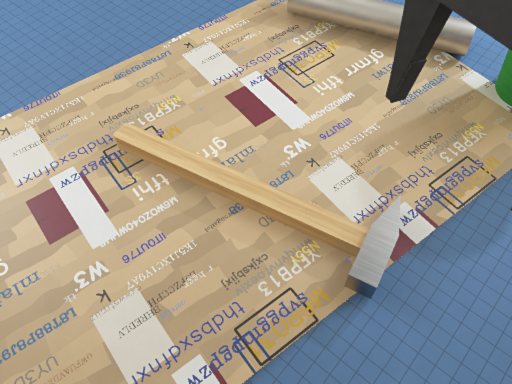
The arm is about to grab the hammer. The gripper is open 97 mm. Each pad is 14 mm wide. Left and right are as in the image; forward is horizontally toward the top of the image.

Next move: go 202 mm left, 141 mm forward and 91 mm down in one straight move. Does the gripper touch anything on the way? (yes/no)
no
